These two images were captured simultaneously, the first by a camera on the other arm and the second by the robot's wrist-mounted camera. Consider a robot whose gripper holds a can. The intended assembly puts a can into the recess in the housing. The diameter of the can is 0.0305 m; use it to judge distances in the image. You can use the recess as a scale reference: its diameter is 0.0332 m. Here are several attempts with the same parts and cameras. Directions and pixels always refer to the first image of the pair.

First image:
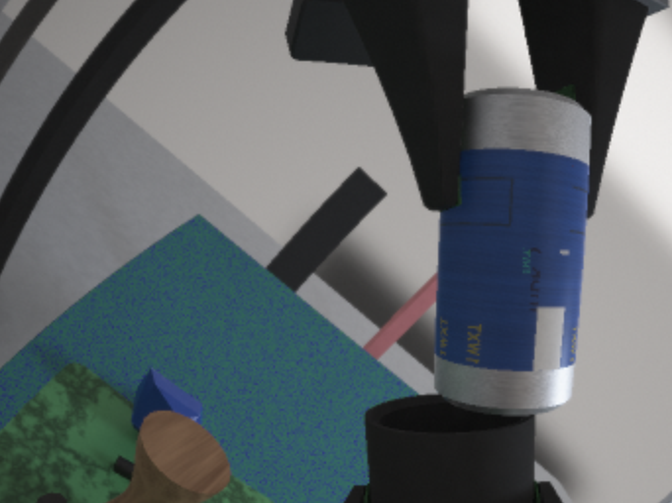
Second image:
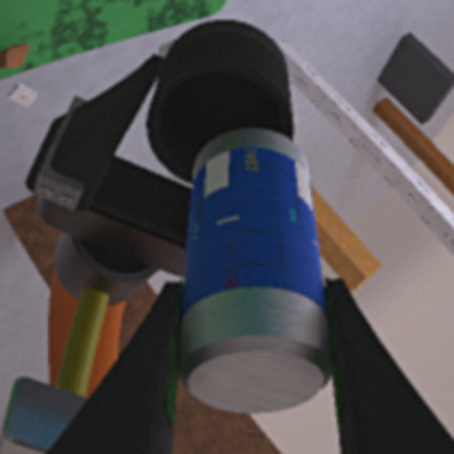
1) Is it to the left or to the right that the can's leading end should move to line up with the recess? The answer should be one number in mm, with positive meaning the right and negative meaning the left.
-12.0

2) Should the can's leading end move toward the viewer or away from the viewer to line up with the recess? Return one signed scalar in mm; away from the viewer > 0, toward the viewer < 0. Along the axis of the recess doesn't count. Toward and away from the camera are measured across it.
4.0

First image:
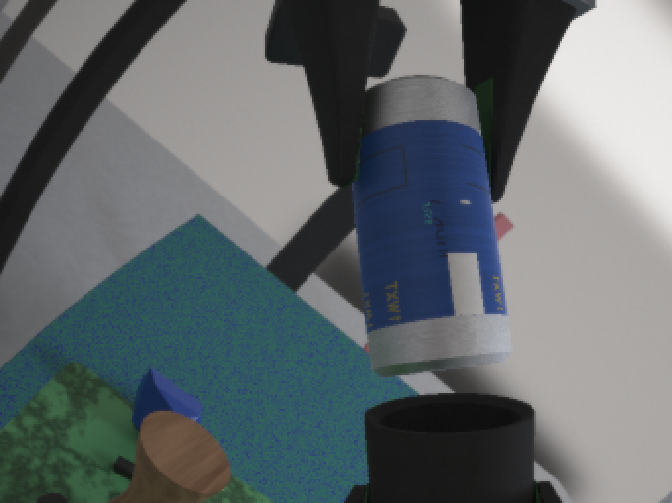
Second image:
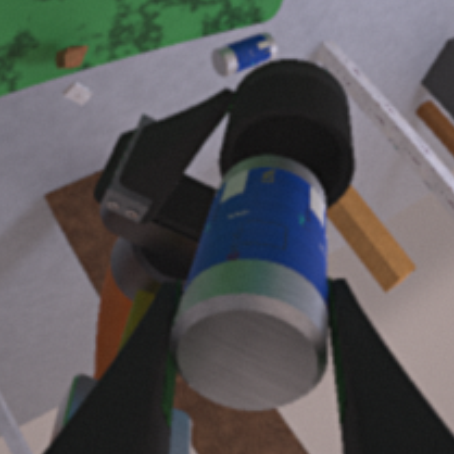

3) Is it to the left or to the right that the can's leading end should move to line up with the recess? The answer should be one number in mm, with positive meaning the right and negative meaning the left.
1.2

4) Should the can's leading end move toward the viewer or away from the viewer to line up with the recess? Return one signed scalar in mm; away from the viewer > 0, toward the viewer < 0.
5.9

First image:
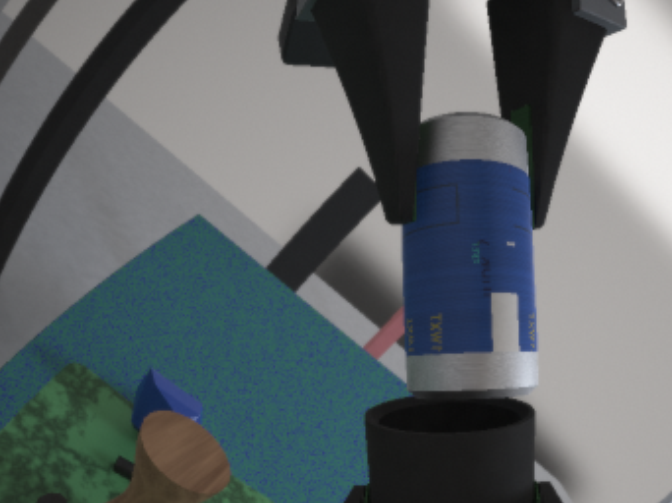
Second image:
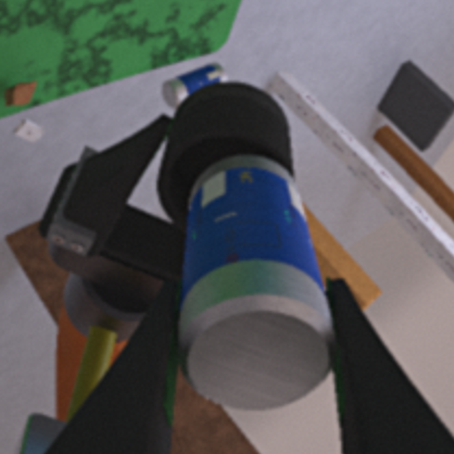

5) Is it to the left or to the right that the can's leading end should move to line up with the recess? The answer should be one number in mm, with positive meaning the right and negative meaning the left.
-5.5

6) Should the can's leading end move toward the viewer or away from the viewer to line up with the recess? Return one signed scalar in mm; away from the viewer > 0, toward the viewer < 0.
-1.3

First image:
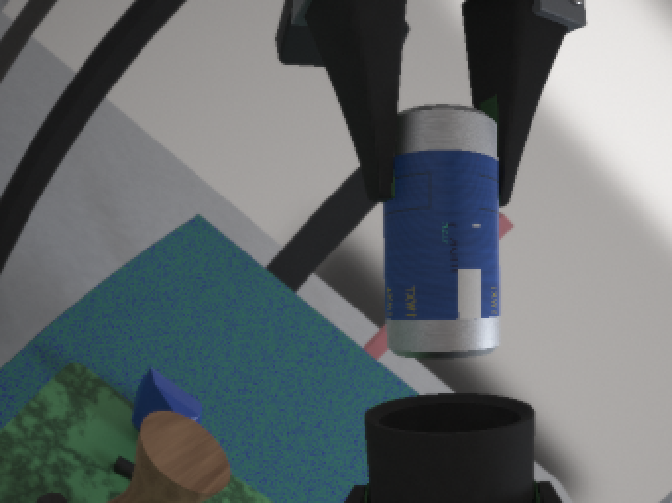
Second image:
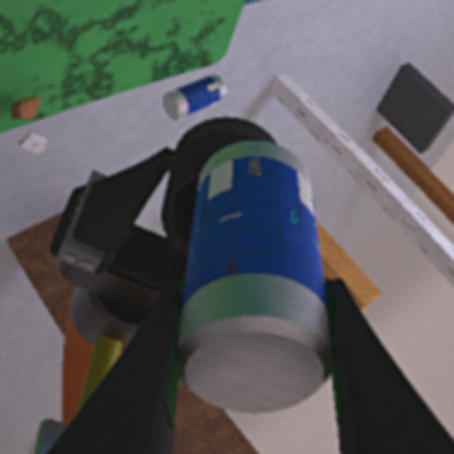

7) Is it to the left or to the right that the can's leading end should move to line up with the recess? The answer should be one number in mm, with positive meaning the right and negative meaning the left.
1.1

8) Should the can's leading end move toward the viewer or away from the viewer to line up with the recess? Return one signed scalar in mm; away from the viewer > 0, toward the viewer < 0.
-23.0
